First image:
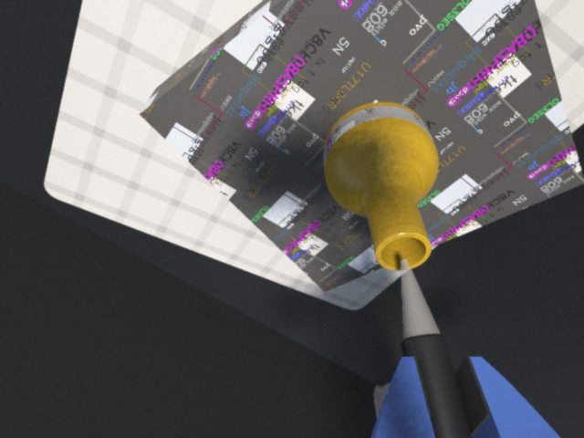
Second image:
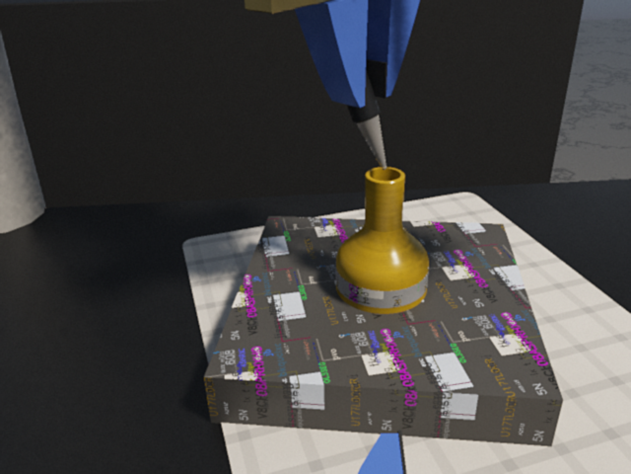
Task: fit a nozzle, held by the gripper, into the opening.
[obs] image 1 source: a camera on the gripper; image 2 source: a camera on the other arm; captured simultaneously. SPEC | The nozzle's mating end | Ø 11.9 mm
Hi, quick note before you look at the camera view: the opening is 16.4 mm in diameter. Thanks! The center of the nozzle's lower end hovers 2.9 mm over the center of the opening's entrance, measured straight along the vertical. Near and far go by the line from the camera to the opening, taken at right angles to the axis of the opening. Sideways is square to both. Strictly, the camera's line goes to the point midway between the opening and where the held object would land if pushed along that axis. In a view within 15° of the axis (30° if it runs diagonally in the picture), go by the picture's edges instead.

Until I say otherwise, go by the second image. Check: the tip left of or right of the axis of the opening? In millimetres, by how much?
left, 0.5 mm
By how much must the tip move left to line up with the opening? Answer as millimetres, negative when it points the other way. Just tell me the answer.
-0.5
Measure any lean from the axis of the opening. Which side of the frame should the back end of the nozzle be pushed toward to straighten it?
Right
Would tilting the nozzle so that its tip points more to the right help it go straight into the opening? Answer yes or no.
no
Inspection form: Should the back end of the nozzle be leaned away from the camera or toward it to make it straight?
The back end should be leaned 7.9° toward the camera.
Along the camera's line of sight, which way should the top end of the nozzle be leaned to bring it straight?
Toward the camera
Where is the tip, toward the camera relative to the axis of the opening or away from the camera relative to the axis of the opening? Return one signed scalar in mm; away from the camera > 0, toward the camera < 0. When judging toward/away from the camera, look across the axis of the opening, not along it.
0.6
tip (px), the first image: (404,260)
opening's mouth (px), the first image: (403,253)
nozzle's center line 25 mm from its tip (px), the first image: (420,330)
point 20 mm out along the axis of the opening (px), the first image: (415,297)
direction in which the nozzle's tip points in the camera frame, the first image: [-0.09, -0.89, 0.46]
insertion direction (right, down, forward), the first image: [0.01, -0.67, 0.75]
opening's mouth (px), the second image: (385,174)
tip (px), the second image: (384,168)
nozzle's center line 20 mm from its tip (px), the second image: (371,132)
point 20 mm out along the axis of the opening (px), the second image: (386,137)
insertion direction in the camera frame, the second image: [0.02, 0.87, 0.49]
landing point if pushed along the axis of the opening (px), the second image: (384,174)
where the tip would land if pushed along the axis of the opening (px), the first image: (402,254)
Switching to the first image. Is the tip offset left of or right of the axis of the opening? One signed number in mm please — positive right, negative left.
-0.4
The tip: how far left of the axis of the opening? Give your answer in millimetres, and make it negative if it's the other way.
0.4
